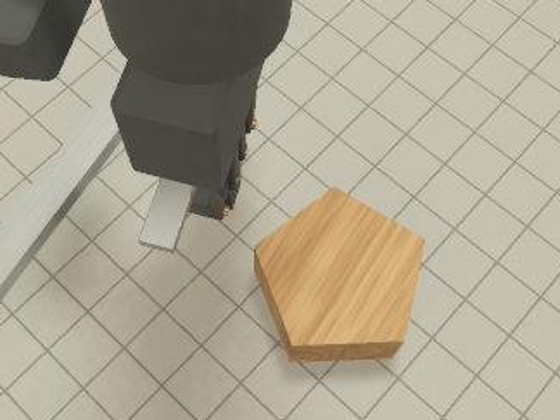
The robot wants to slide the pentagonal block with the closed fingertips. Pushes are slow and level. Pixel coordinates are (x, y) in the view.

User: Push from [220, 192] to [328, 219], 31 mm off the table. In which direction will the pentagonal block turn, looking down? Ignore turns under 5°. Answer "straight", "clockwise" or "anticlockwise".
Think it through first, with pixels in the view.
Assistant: In the view, it goes mostly right.
The center of mass is at [338, 281]. Projected to the push's height, it's at [341, 272].
The push's line passes above the center of mass.
Pushing right, above the center of mass, turns it clockwise.
Answer: clockwise
